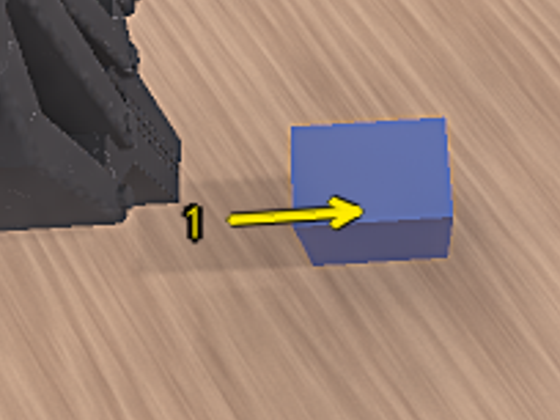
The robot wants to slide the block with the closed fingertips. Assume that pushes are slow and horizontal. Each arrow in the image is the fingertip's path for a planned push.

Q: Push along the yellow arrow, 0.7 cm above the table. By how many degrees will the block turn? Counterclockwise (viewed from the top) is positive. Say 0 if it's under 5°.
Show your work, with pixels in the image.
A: The push goes from (232, 219) to (356, 211).
In the image, it goes mostly right.
The center of mass is at (374, 196). Projected to the push's height, it's at (376, 210).
The push's line passes through the center of mass.
Pushing right, through the center of mass, slides it with almost no turn.
Answer: 0
